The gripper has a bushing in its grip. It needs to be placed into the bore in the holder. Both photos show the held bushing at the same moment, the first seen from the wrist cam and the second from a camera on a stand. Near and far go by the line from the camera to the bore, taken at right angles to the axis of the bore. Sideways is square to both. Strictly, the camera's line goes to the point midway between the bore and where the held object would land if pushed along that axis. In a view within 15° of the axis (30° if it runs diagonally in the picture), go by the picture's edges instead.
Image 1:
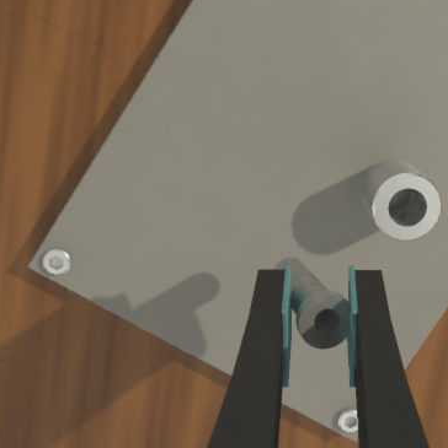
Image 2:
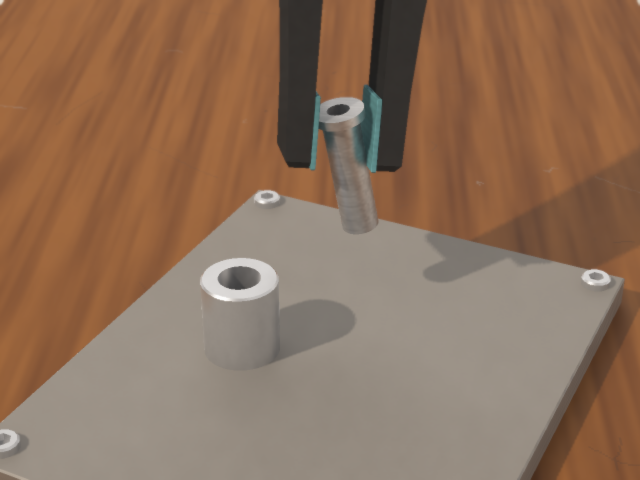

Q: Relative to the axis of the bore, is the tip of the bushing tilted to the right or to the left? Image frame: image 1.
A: Left
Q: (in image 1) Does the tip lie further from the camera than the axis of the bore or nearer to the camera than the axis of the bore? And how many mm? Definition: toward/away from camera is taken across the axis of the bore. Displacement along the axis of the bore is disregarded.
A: Further, 0.7 mm
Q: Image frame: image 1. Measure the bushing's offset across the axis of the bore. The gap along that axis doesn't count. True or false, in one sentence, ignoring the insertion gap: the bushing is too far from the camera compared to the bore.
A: True, it is too far from the camera.
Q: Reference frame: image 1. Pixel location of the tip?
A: (290, 274)
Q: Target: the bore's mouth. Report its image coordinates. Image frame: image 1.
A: (407, 207)
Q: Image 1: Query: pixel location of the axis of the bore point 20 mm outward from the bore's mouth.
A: (430, 232)
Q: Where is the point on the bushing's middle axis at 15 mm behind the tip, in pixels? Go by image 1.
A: (307, 297)
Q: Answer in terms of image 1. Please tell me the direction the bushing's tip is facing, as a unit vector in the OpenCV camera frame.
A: [-0.29, -0.14, 0.95]
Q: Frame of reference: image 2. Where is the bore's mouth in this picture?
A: (239, 277)
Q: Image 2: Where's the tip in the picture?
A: (360, 223)
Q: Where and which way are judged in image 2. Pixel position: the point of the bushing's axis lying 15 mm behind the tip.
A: (348, 164)
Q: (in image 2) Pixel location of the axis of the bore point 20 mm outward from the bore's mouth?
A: (235, 192)
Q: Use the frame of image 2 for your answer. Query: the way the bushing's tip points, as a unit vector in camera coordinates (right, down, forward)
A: [0.18, 0.82, 0.54]
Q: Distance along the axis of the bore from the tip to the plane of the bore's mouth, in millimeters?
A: 2.9 mm
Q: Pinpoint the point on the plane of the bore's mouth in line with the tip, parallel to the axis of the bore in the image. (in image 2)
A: (360, 235)
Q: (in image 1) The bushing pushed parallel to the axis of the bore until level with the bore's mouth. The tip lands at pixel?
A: (289, 269)
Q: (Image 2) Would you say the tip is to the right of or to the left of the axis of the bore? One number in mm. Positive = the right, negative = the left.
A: 25.7
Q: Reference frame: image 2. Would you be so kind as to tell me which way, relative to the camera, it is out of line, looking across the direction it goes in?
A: Away from the camera
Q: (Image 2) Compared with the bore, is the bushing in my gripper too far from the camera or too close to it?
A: It's too far from the camera.
